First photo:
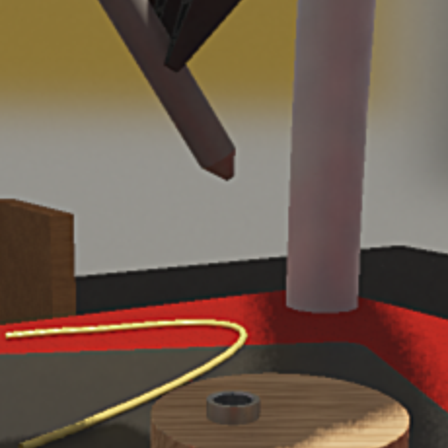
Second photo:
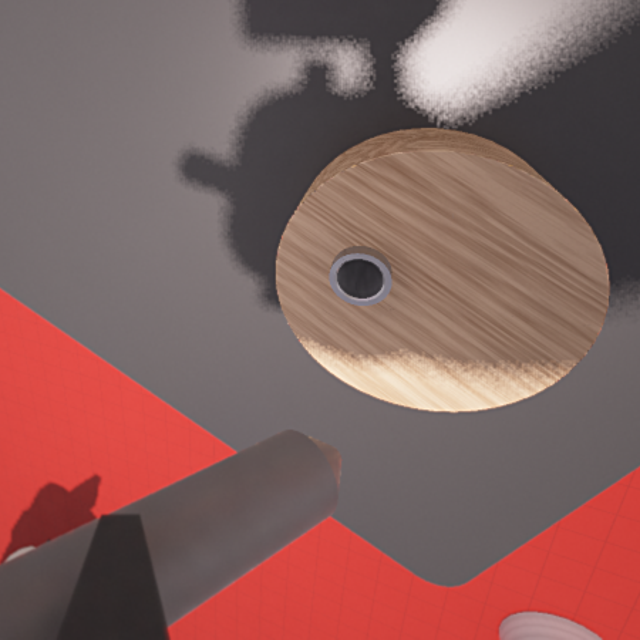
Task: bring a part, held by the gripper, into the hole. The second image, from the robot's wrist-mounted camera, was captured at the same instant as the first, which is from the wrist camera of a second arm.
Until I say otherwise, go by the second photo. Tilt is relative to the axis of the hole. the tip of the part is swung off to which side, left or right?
right
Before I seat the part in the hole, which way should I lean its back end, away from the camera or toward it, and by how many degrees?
Away from the camera, by 10 degrees.
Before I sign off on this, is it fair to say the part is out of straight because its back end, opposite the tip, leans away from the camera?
No
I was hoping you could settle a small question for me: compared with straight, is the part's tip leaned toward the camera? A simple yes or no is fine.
No
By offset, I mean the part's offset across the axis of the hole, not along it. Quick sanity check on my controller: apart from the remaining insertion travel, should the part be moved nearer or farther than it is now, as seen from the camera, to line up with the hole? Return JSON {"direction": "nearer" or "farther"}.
{"direction": "farther"}
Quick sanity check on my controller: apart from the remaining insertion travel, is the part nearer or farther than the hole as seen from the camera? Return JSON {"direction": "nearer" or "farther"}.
{"direction": "nearer"}
